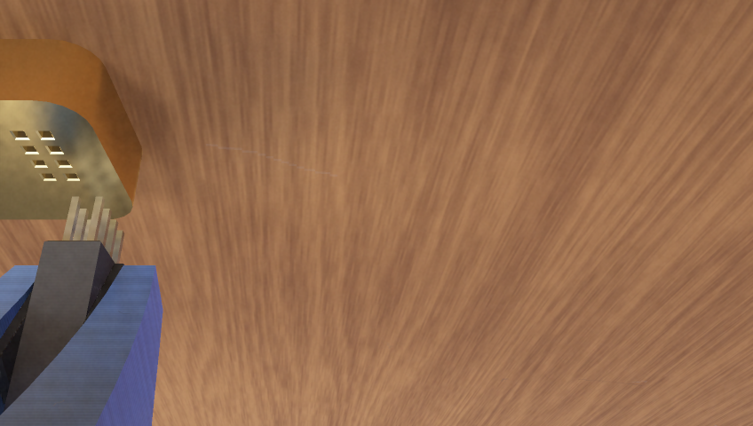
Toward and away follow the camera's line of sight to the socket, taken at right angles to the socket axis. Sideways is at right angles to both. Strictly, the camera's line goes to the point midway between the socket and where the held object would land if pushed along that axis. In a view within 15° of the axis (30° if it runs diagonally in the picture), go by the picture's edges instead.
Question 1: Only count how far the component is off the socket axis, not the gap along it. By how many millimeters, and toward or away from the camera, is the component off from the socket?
10.2 mm away from the camera.

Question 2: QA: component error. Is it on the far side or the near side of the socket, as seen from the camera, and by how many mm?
Far side, 10.2 mm

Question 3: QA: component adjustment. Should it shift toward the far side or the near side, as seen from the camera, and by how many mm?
Near side, 10.2 mm

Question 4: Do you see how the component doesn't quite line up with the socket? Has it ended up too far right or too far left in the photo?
It's ended up too far right.
